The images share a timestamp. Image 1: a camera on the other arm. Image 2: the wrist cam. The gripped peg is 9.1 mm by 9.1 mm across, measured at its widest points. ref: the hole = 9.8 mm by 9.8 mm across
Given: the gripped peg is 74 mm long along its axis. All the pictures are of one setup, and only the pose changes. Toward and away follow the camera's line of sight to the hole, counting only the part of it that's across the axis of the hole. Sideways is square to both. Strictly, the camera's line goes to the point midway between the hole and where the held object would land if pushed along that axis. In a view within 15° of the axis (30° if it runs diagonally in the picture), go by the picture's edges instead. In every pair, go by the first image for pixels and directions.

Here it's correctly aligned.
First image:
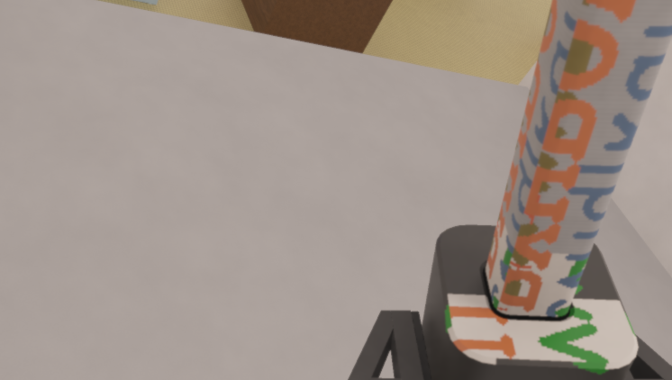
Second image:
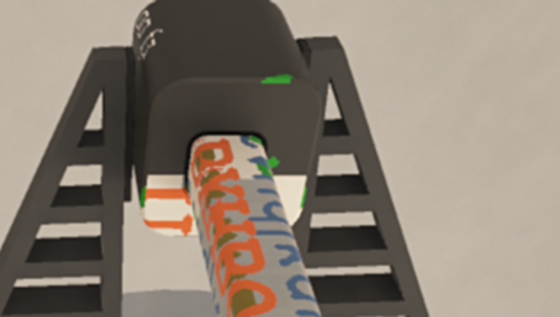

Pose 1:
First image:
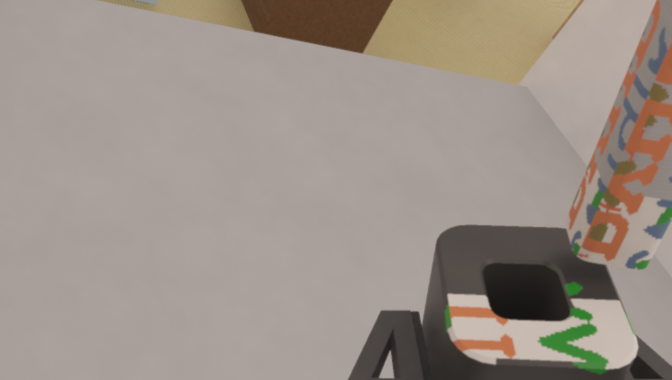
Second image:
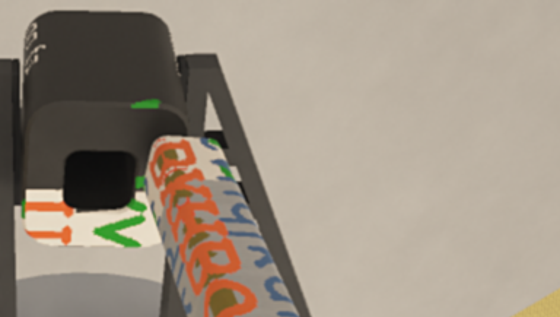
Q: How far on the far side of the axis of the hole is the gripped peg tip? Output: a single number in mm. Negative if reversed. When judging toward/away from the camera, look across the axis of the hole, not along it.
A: +9
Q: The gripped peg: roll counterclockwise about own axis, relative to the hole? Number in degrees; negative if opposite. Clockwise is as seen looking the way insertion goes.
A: -5
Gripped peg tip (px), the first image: (604, 242)

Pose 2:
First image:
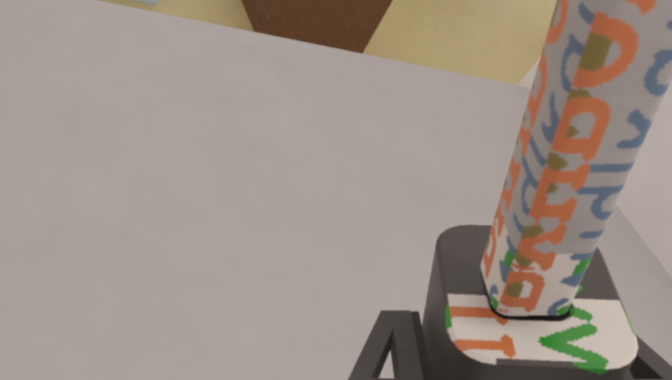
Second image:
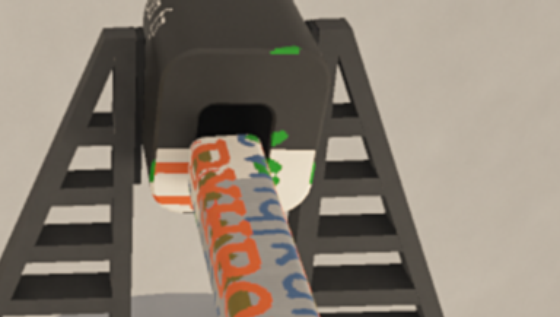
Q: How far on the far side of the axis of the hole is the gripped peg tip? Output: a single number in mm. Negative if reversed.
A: -3
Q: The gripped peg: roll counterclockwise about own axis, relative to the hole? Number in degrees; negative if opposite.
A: +5
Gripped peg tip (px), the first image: (523, 285)
